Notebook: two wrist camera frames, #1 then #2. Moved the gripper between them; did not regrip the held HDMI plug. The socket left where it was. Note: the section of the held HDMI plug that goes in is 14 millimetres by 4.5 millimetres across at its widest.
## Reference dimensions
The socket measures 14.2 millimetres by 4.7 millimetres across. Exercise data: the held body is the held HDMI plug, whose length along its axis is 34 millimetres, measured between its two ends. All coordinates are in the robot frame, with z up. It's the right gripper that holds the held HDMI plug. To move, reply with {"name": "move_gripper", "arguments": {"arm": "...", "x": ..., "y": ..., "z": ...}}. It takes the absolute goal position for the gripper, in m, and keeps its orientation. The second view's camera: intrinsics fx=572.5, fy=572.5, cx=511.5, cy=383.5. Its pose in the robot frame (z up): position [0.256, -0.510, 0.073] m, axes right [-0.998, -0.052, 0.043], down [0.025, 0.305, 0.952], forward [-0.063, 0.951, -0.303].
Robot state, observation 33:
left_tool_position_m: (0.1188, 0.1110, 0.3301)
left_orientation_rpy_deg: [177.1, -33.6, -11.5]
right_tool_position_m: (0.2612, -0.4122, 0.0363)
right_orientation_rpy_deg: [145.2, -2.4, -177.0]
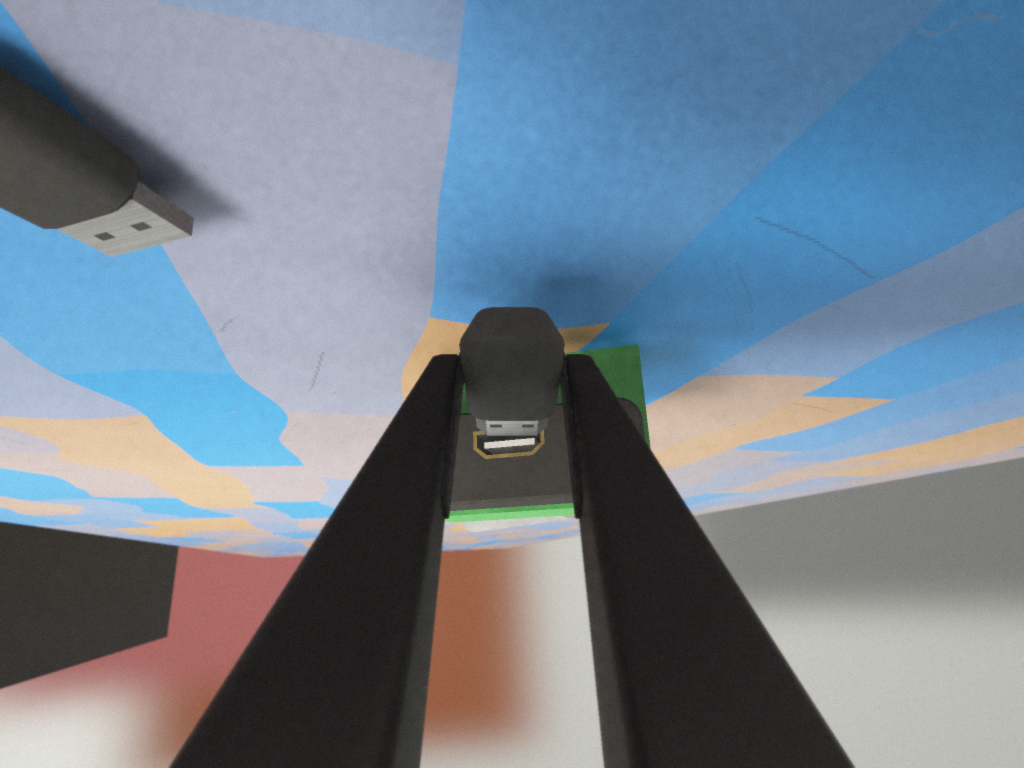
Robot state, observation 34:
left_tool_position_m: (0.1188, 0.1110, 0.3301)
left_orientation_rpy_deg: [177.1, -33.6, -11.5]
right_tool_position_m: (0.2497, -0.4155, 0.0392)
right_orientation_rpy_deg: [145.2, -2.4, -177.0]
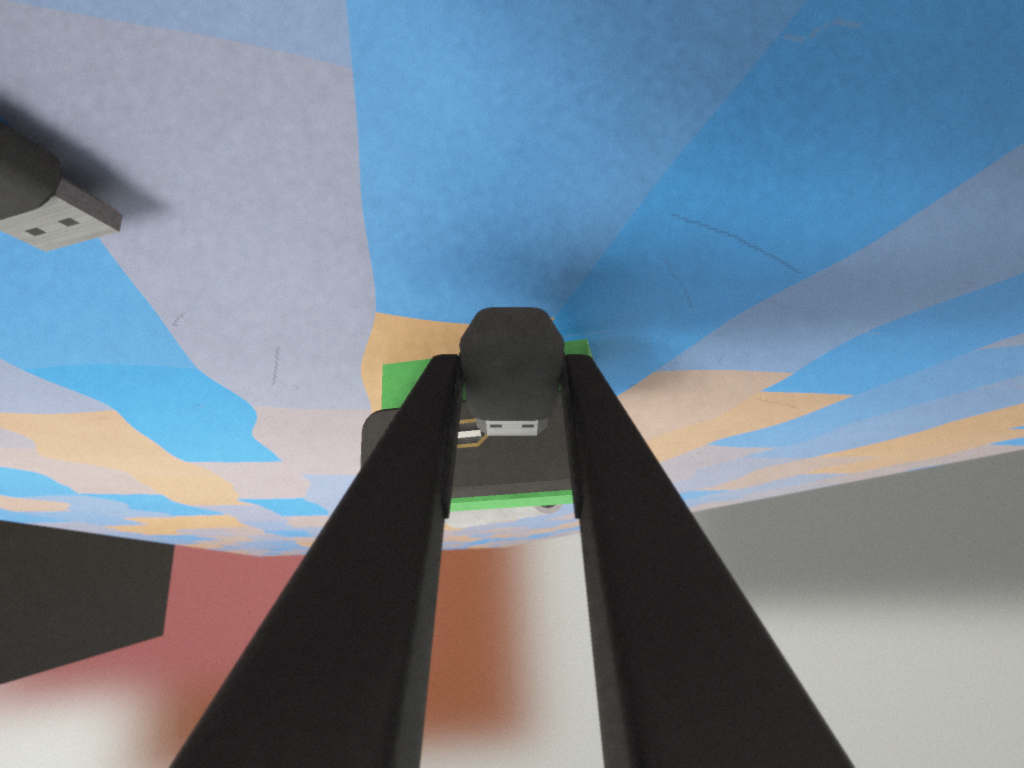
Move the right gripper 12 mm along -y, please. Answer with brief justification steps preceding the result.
Now at (0.2497, -0.4155, 0.0392)
Move by (0.0000, -0.0120, 0.0000)
x: 0.2497 + 0.0000 = 0.2497
y: -0.4155 - 0.0120 = -0.4275
z: 0.0392 + 0.0000 = 0.0392
Answer: {"name": "move_gripper", "arguments": {"arm": "right", "x": 0.2497, "y": -0.4275, "z": 0.0392}}
